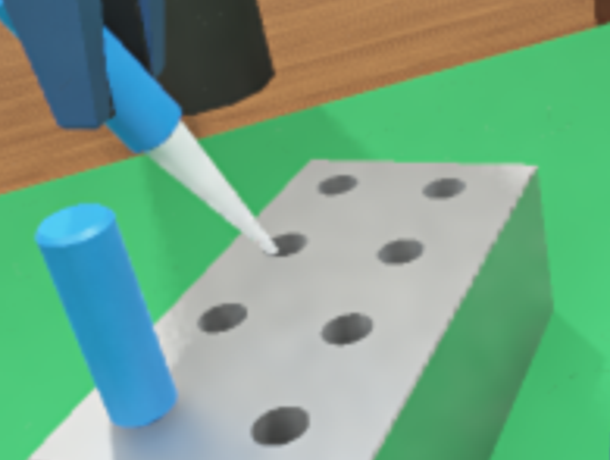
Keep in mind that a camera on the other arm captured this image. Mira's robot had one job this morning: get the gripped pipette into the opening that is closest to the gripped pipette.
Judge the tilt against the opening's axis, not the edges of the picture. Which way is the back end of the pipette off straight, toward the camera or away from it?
Toward the camera, by 9°.

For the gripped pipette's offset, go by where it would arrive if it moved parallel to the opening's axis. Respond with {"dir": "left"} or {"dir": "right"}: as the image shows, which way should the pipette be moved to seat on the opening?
{"dir": "right"}

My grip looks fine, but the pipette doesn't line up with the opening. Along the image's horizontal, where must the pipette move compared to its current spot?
To the right of it.

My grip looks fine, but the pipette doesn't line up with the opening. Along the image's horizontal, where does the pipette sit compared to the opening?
To the left of it.

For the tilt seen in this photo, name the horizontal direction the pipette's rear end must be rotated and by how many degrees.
Right, 23°

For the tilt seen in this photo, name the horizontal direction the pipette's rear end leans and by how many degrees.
Left, 23°

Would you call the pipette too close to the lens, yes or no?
Yes
